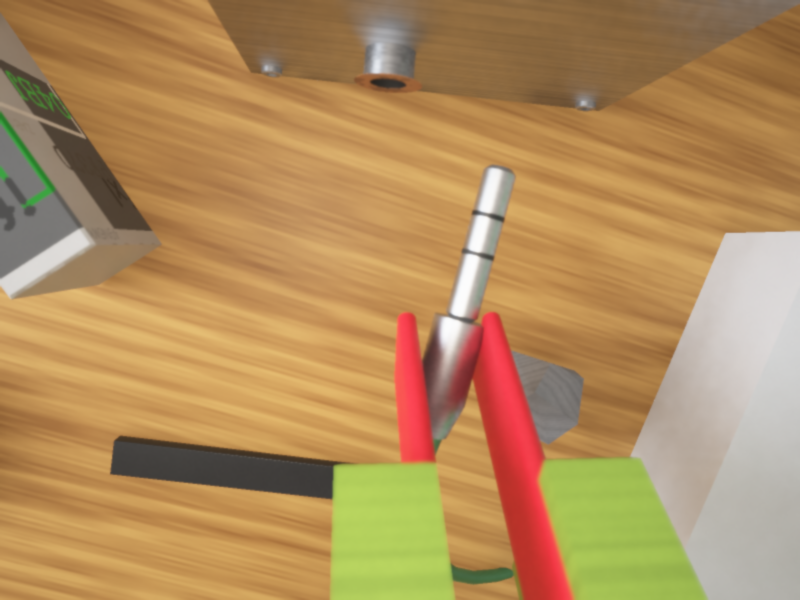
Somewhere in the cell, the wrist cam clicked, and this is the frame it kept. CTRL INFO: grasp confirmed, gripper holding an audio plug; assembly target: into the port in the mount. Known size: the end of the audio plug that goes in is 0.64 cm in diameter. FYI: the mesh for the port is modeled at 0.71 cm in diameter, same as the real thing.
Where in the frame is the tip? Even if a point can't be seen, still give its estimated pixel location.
(501, 168)

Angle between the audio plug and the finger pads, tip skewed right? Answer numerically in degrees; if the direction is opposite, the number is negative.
14

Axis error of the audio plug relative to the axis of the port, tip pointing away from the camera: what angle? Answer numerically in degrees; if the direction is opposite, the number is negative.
1

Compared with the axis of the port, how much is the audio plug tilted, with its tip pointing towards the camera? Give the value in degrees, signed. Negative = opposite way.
-1

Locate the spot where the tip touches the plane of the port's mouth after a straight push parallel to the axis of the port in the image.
(508, 91)

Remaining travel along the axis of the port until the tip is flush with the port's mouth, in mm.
14.3 mm

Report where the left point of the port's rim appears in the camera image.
(369, 82)

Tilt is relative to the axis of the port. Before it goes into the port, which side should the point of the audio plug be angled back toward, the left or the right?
It should be angled back toward the left.

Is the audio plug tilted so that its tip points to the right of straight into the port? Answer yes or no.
yes

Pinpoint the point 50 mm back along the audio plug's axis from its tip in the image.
(434, 417)

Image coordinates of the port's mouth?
(388, 83)

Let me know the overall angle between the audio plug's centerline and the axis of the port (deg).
10°
